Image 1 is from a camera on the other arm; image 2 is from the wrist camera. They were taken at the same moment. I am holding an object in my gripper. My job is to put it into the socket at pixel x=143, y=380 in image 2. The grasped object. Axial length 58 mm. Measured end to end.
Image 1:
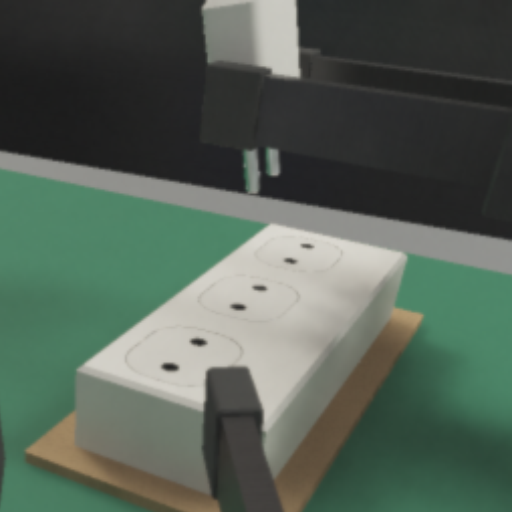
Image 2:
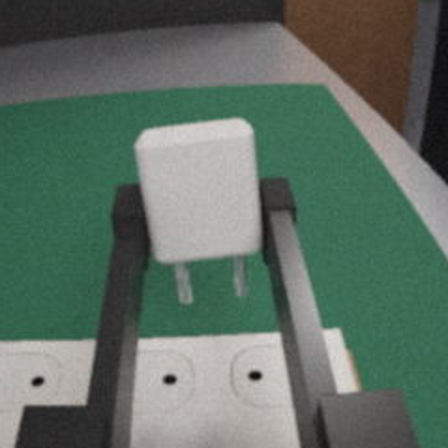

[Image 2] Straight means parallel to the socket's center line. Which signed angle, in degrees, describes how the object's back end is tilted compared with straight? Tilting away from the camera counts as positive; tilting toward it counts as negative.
+13°

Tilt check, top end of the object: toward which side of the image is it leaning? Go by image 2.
Left

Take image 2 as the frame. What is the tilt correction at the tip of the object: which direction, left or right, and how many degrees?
Left, 4°

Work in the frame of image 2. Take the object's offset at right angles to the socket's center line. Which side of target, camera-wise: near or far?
Far.

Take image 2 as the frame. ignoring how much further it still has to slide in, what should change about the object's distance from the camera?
make it closer

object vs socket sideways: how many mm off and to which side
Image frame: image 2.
28 mm, right

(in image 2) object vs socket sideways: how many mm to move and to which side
28 mm, left
